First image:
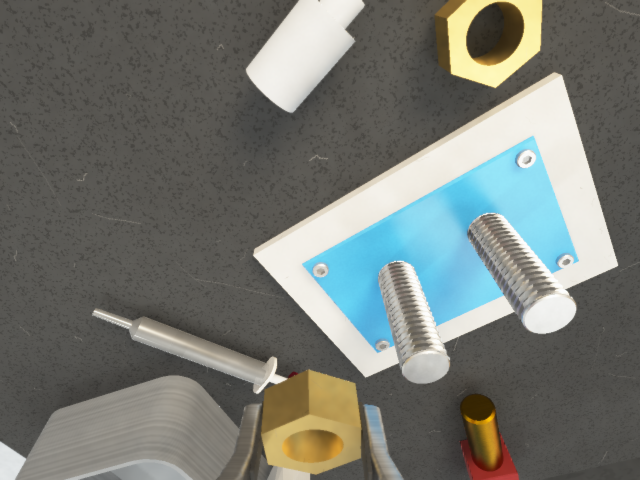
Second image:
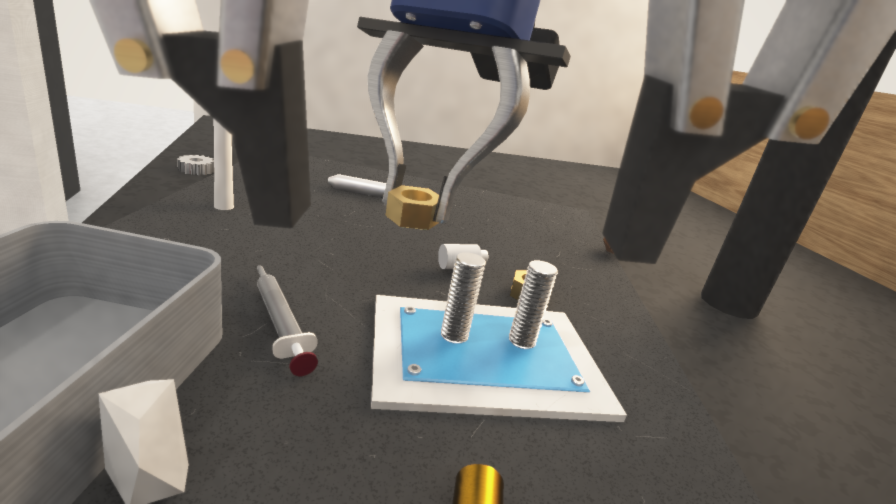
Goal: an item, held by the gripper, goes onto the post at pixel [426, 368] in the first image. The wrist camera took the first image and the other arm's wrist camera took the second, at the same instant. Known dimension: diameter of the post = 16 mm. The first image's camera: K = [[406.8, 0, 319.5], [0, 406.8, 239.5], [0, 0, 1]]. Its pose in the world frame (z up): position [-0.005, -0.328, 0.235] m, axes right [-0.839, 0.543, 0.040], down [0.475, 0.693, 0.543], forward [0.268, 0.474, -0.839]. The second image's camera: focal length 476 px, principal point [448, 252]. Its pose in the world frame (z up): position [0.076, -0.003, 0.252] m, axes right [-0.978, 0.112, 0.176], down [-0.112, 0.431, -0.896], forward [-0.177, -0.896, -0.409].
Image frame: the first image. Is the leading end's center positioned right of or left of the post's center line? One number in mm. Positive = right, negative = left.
-36.0
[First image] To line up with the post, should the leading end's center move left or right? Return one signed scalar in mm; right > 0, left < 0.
+36.0
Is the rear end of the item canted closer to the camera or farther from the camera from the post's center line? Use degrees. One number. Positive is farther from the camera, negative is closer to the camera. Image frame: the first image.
+1
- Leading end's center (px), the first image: [311, 401]
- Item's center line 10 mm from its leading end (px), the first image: [312, 433]
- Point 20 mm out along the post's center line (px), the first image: [444, 427]
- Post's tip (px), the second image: [471, 258]
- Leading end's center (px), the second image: [413, 219]
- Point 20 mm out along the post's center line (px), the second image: [478, 223]
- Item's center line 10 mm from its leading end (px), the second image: [415, 201]
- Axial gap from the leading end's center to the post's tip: 10.1 mm
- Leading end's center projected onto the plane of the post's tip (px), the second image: [410, 236]
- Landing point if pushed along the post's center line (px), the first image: [310, 372]
